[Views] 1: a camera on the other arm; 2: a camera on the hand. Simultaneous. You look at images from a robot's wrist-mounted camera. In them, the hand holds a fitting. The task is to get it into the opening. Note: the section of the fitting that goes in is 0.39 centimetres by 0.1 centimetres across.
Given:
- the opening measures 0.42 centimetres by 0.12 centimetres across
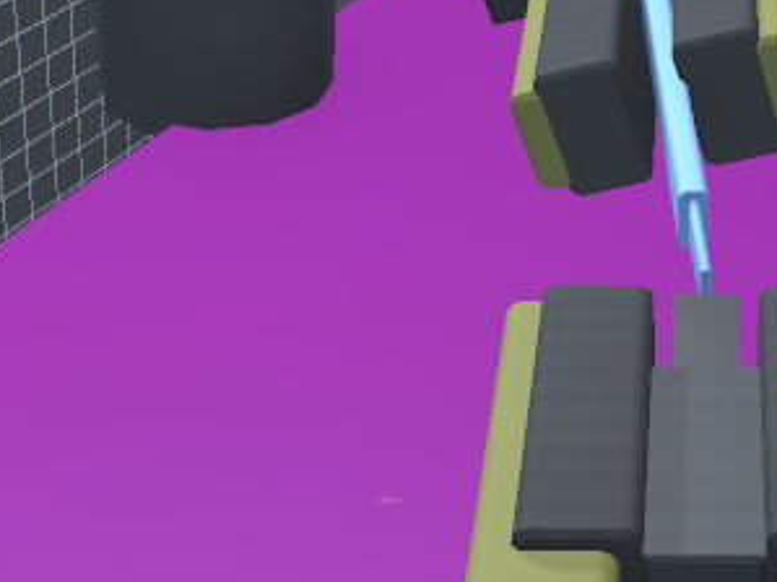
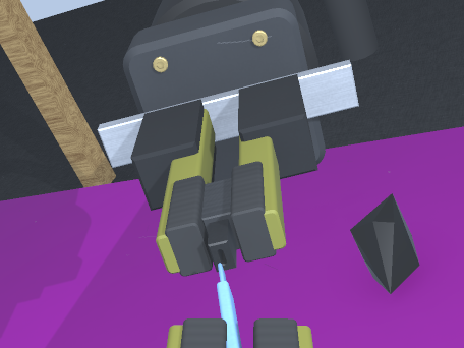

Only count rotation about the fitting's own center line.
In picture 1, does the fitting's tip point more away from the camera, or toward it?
toward
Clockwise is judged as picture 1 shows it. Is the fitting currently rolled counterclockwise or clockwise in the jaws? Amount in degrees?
15.6° clockwise
